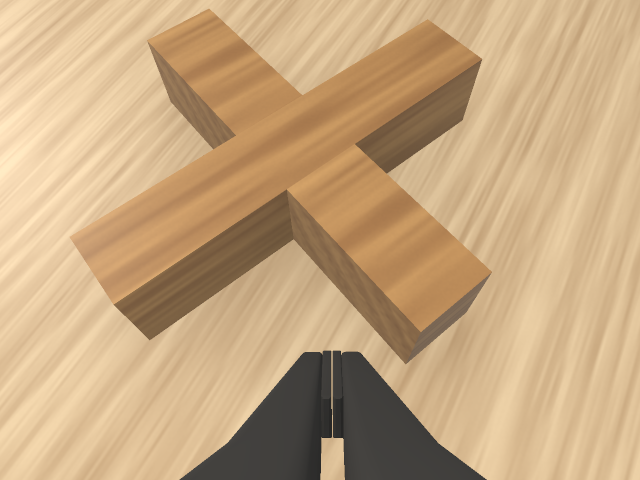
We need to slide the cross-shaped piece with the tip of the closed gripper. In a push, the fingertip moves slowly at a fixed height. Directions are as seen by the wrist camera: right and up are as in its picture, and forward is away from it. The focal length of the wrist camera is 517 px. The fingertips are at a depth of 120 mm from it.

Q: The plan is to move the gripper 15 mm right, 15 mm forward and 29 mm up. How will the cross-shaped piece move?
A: It slides, and turns counterclockwise by about 15° (seen from above).

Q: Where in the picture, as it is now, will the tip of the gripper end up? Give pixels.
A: (387, 244)

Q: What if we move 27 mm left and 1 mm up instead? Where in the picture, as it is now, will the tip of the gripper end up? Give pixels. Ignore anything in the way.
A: (216, 361)

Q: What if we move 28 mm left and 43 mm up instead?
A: (210, 181)

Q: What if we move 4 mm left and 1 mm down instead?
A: (315, 372)

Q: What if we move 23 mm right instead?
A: (432, 367)

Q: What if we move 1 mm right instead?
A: (336, 367)
